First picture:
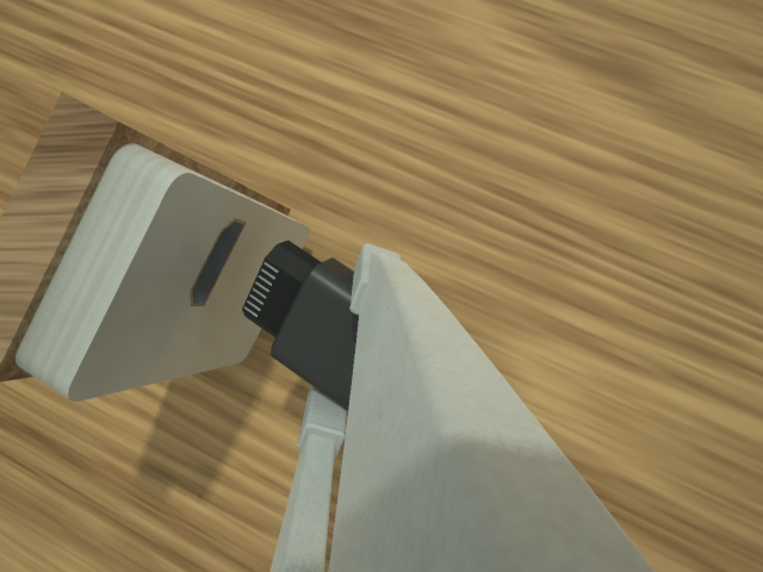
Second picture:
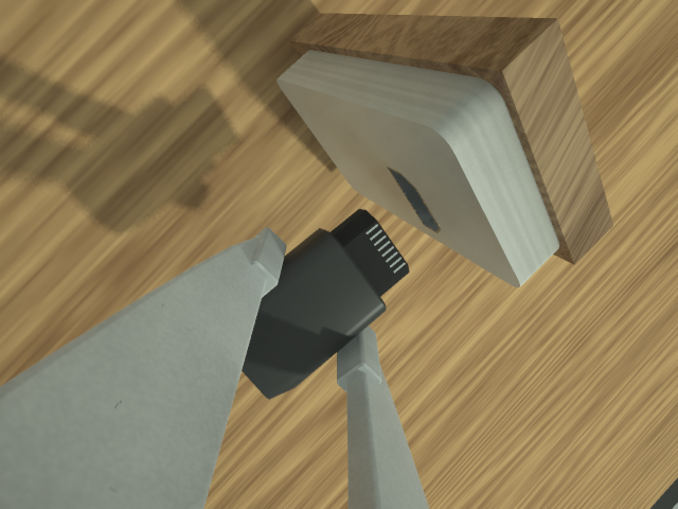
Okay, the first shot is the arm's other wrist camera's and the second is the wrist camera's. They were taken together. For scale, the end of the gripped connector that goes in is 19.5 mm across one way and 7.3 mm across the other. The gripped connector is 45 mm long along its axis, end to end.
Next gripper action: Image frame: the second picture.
Swing the gripped connector's back end 4° toward the bottom of the picture and 3° further from the camera, pivoting on its tip. Twist it 20° clockwise, as seen from its back end. Move the gripped connector 1.5 mm toward the top of the picture and 0.8 mm nearer to the camera. Then push it straight in.
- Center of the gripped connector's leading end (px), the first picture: [261, 279]
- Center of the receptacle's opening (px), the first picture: [215, 262]
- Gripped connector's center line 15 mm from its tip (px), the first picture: [317, 318]
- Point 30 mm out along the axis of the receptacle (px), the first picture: [331, 327]
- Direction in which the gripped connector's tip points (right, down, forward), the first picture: [-0.82, -0.54, 0.16]
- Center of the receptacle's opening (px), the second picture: [417, 203]
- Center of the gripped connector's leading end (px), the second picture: [387, 240]
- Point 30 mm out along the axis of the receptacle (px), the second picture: [327, 288]
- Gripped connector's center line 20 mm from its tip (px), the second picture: [323, 293]
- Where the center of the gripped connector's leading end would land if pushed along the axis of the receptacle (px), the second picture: [421, 208]
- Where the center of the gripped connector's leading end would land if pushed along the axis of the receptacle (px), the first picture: [218, 255]
